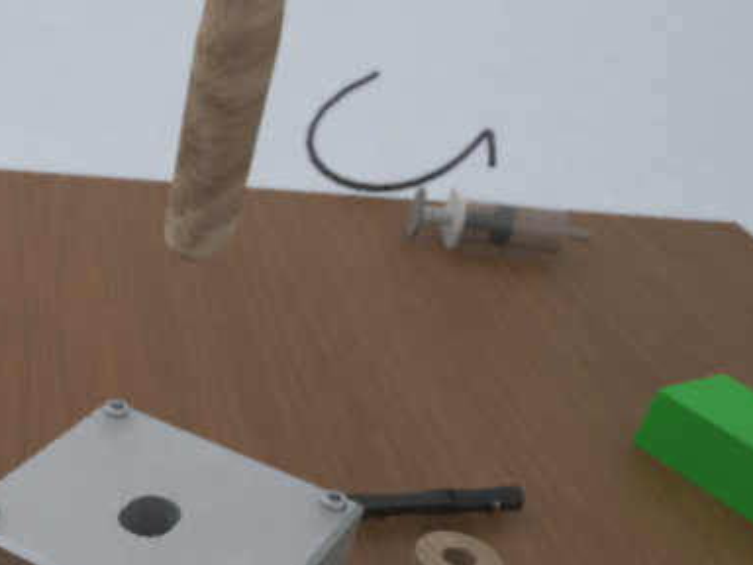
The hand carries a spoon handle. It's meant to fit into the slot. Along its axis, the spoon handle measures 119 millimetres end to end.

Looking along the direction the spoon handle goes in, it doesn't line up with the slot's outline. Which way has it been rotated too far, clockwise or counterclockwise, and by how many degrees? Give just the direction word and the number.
clockwise 12
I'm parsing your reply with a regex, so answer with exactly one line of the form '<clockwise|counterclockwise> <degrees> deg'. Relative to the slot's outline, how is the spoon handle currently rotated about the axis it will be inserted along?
clockwise 12 deg
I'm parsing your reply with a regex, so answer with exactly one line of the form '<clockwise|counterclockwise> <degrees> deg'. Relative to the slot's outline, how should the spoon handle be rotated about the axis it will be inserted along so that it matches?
counterclockwise 12 deg
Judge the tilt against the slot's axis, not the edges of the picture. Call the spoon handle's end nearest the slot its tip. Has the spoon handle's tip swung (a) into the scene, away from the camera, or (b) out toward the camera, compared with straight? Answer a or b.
a
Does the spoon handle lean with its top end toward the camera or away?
toward
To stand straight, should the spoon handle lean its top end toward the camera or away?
away
